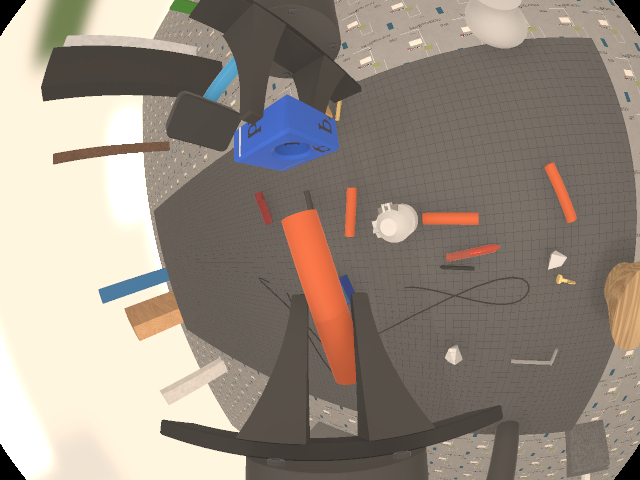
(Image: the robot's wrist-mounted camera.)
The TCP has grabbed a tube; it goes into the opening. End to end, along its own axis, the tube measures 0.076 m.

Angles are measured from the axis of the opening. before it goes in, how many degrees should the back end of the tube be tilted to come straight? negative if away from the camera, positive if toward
-3.1°
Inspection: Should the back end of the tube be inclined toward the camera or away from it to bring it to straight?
The back end should be inclined 3.1° away from the camera.
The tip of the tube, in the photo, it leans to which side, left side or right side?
left
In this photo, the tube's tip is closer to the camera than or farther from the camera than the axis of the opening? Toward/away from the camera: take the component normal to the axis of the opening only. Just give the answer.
farther
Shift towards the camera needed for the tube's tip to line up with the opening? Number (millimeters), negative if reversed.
+4.9
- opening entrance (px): (292, 151)
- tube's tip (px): (299, 216)
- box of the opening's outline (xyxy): [273, 143, 311, 158]
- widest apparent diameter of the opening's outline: 37 px
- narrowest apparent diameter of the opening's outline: 14 px
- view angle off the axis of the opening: 66.9°
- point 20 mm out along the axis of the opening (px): (296, 197)
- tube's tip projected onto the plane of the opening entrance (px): (294, 155)
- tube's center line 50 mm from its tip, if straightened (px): (310, 330)
